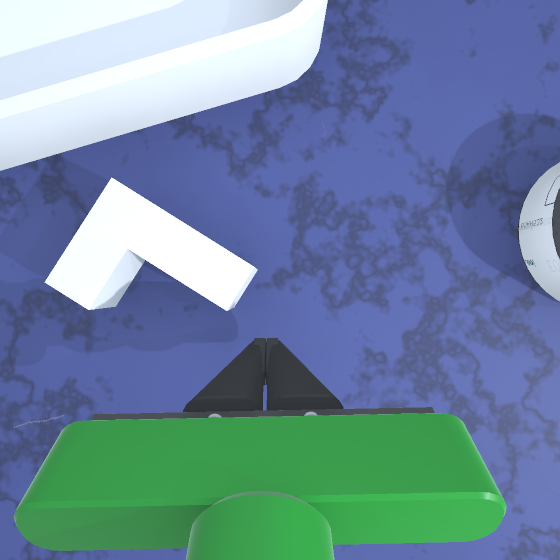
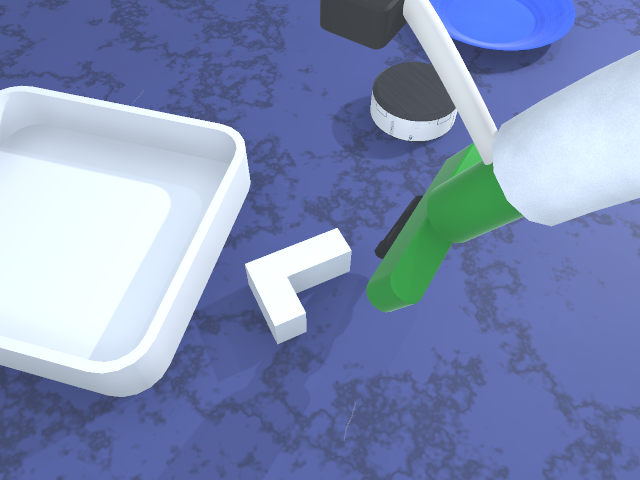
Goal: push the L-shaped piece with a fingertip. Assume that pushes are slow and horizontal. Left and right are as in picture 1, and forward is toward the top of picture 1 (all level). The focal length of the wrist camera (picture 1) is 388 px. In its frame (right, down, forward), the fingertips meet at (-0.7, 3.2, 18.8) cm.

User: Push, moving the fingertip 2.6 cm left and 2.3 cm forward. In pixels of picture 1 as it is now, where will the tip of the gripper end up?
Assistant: (213, 296)

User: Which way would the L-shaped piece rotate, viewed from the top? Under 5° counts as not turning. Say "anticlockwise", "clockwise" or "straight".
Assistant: straight

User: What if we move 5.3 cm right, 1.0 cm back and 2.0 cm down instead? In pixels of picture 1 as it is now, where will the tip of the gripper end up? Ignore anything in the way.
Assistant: (366, 357)
